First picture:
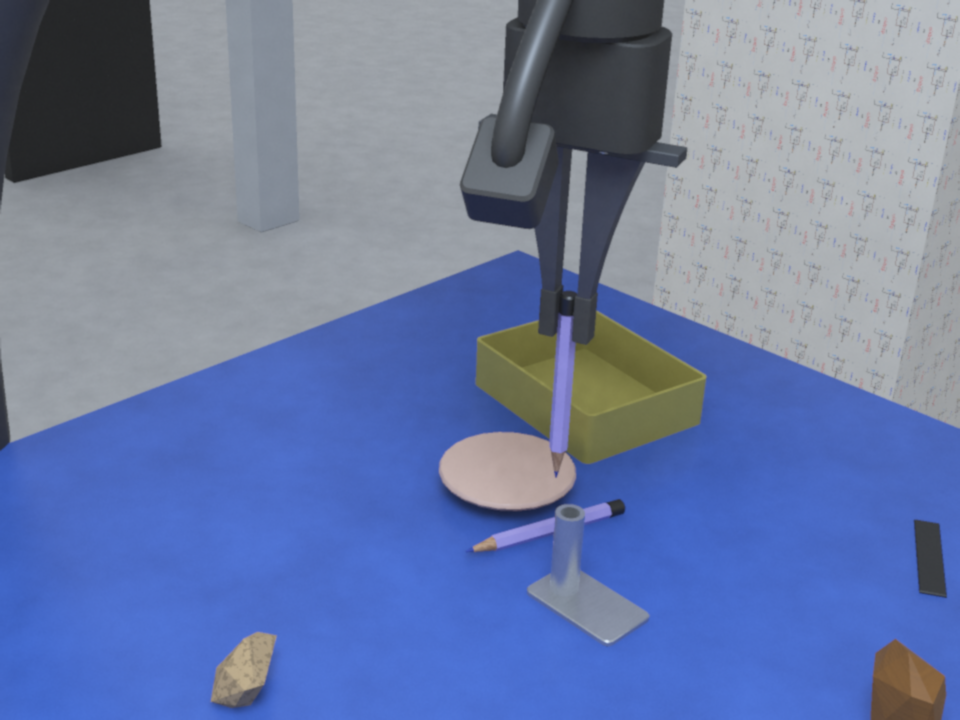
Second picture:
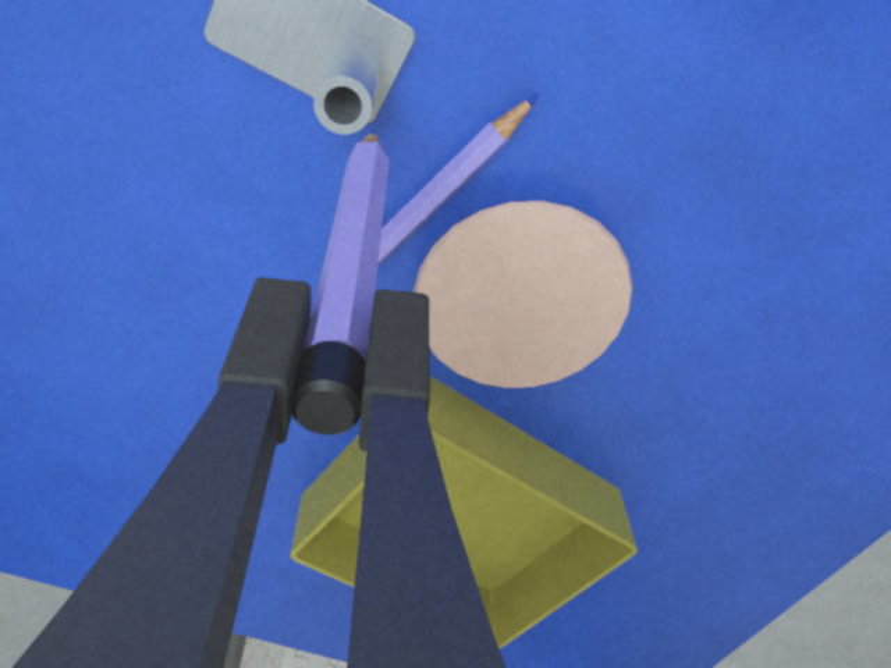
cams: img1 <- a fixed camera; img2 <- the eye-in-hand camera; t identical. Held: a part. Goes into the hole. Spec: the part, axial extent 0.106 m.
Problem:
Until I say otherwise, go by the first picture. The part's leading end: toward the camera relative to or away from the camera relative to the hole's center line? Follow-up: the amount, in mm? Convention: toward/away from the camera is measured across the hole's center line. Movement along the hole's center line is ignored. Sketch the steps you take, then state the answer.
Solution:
The first picture: leading end at [555, 477], hole at [570, 512]
The second picture: leading end at [373, 133], hole at [342, 105]
Let g be the gap along the axis, d the offset away from the first picture's camera, and s the offset to the right in the first picture
s ≈ -9.0 mm
In the first picture it looks 17.8 mm out along the axis: 0.83 g + 0.56 d = 17.8
In the second picture it looks 3.7 mm out along the axis: 0.31 g + 0.8 d + 0.51 s = 3.7
Solving: g = 19.6 mm, d = 2.8 mm
Answer: away, 2.8 mm

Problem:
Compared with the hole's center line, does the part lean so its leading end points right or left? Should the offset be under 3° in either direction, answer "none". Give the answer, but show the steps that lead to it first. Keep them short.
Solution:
Leading end at [555, 477]
50 mm back along its center line: [562, 394]
If it were straight, that would be at [562, 394]
The difference has a component of 0.0 px left
At about 1.97 px/mm, that's 0.0 / 1.97 = 0.0 mm
Its back end leans asin(0.0 / 50) = 0° that way
Answer: none

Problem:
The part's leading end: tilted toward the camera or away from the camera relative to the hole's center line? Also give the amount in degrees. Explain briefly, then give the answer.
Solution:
If it were straight, the part would be seen about 57° from end-on
It's seen about 57° from end-on
Its back end leans 57 - 57 = 0°
Answer: 0°
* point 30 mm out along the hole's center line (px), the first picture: [574, 464]
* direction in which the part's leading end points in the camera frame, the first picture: [-0.04, 0.88, 0.47]
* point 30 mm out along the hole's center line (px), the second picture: [331, 145]
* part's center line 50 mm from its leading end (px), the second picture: [357, 221]
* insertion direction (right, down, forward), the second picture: [-0.01, -0.58, 0.82]
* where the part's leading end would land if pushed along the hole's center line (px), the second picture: [377, 108]
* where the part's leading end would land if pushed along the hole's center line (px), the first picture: [553, 508]
